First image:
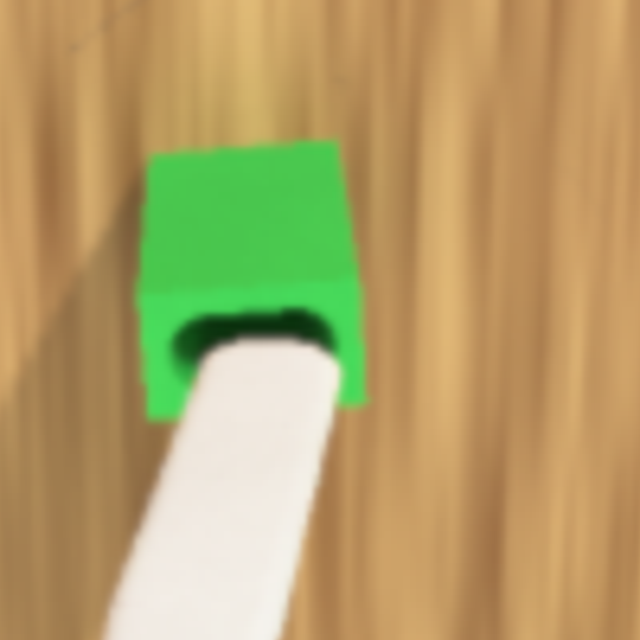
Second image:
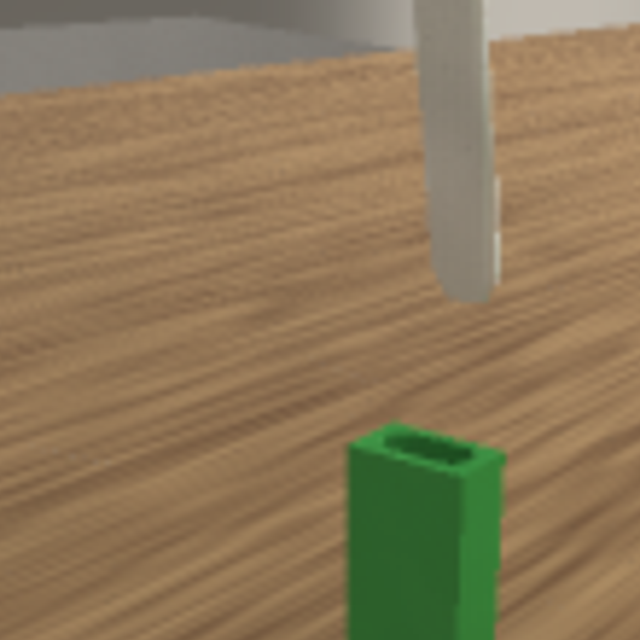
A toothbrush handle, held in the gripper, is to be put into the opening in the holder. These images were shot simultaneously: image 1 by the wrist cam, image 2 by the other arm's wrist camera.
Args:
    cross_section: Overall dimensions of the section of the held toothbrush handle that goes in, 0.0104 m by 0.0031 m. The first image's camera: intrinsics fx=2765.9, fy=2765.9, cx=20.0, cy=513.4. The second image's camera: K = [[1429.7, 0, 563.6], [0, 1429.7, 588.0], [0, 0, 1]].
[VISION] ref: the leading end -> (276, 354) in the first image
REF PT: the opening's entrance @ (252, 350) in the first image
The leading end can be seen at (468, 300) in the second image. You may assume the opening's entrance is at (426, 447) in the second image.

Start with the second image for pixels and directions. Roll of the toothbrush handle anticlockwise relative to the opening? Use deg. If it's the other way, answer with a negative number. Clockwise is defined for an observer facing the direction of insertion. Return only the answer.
-5
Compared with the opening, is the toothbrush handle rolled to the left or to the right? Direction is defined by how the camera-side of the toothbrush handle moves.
Left
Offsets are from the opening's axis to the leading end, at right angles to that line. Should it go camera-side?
Yes.
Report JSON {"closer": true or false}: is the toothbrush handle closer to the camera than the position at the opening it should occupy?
{"closer": false}
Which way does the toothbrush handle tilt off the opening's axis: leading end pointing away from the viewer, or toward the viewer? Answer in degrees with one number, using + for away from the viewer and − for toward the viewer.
-4
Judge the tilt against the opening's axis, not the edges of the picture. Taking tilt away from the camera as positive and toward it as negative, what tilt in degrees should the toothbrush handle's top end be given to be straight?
-4°
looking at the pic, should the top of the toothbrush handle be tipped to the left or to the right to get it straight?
right
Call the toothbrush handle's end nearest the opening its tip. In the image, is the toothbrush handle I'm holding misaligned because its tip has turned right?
Yes
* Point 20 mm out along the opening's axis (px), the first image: (256, 434)
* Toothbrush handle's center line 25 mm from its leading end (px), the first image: (239, 476)
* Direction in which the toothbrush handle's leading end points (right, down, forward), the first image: [0.18, -0.38, 0.91]
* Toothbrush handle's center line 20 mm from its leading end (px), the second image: (458, 142)
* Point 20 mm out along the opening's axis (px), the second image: (430, 303)
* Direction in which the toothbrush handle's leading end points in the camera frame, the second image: [0.04, 0.91, 0.41]
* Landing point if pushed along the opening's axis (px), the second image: (462, 438)
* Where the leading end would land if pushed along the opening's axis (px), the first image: (271, 278)
